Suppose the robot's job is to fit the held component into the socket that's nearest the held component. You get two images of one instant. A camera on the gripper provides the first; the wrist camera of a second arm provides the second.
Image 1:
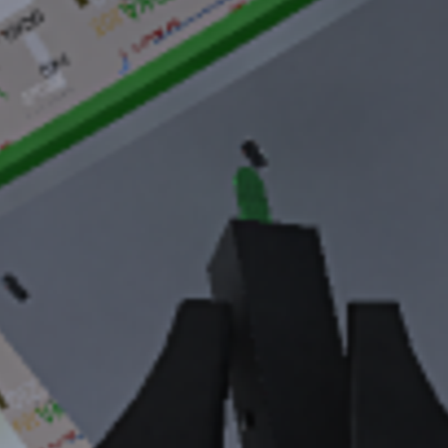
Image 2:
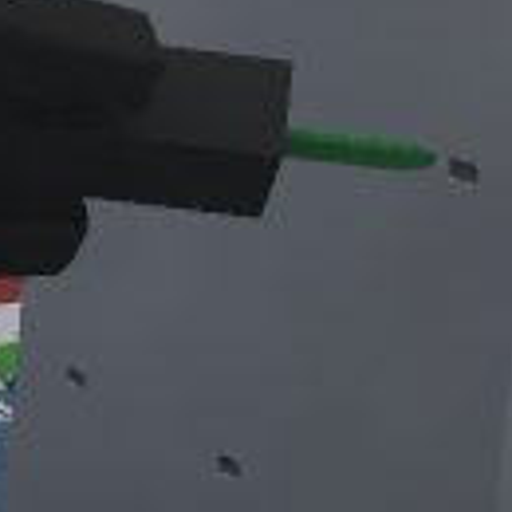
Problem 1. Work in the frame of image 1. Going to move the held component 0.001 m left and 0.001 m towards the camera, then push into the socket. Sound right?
Not yet. That move goes the wrong way. Swing the held component's rear end 12 degrees left and 24 degrees towards the camera, pivoting on its tip. Twist it 40 degrees clockwise, as seen from its rear end. Move the held component 0.001 m right and 0.001 m towards the camera. Then slide it straight in.
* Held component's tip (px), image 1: (246, 168)
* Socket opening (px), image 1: (254, 154)
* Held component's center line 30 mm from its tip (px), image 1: (284, 360)
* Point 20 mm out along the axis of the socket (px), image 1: (249, 217)
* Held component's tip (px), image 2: (434, 160)
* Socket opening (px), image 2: (462, 171)
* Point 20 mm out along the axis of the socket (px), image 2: (255, 186)
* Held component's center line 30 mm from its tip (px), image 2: (58, 113)
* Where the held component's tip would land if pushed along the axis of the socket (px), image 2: (462, 158)
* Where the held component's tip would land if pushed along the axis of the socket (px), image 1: (246, 160)
